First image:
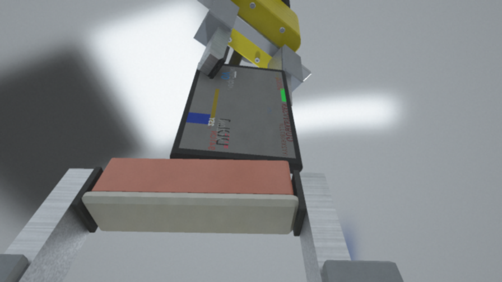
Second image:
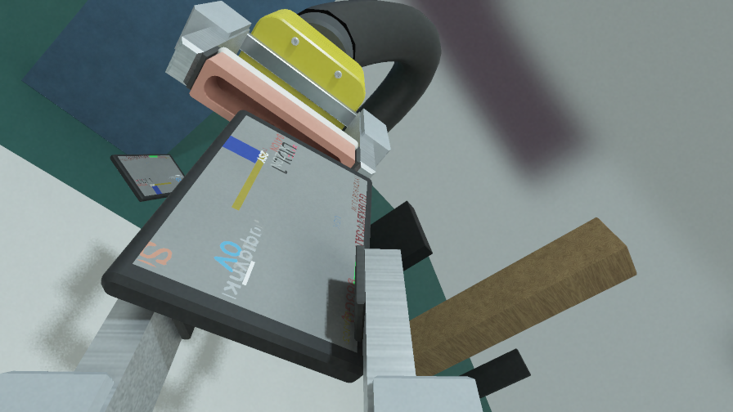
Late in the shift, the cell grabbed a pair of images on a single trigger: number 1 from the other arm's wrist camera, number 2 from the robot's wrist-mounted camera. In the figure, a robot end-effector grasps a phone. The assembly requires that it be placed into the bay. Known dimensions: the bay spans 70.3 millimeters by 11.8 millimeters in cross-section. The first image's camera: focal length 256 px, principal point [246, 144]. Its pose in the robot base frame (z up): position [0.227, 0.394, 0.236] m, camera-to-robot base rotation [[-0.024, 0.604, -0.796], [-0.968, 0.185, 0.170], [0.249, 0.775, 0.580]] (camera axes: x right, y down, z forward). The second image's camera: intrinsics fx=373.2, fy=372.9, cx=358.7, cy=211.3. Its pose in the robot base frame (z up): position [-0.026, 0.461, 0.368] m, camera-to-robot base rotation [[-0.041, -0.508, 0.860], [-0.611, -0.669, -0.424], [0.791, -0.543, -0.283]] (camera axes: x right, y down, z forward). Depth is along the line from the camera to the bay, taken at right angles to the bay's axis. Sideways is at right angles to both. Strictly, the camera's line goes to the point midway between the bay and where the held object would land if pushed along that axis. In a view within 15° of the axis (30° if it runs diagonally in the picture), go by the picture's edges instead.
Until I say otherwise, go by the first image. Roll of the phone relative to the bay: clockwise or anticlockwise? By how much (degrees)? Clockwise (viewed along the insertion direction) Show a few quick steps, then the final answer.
Across its leading end, its midline runs from [172, 160] to [299, 171]
Matched to the bay, that would run from [173, 164] to [300, 167]
So it's rolled about 6° anticlockwise
=> Anticlockwise, 6°
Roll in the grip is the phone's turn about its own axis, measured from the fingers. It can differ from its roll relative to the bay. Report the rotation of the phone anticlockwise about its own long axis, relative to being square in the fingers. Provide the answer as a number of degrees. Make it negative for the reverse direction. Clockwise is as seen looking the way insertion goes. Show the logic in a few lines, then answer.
Across its leading end, its midline runs from [172, 160] to [299, 171]
Square in the fingers, that would run from [178, 138] to [284, 188]
So it's rolled about 29° clockwise
=> -29
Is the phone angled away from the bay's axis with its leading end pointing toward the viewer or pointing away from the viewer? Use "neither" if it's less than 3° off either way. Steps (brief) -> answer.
Leading end at [237, 166]
50 mm back along its center line: [240, 105]
If it were straight, that would be at [240, 111]
The difference has a component of 6.1 px toward the viewer
At about 1.34 px/mm, that's 6.1 / 1.34 = 4.6 mm
Its rear end leans asin(4.6 / 50) = 5° that way, so its leading end points away from the viewer
=> Away
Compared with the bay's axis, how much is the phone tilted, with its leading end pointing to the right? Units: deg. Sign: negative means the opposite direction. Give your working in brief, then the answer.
Leading end at [237, 166]
50 mm back along its center line: [240, 105]
If it were straight, that would be at [240, 111]
The difference has a component of 1.1 px to the left
At about 1.56 px/mm, that's 1.1 / 1.56 = 0.7 mm
Its rear end leans asin(0.7 / 50) = 1° that way, so its leading end points to the right
=> 1
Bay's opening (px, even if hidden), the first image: [201, 174]
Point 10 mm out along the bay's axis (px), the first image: [204, 159]
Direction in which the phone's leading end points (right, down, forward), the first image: [-0.01, 0.71, -0.71]
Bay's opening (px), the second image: [276, 129]
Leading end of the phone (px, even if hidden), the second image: [307, 151]
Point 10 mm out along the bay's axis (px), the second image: [272, 137]
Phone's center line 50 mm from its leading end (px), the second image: [283, 219]
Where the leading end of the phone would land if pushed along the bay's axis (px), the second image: [309, 143]
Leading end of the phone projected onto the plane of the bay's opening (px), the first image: [236, 180]
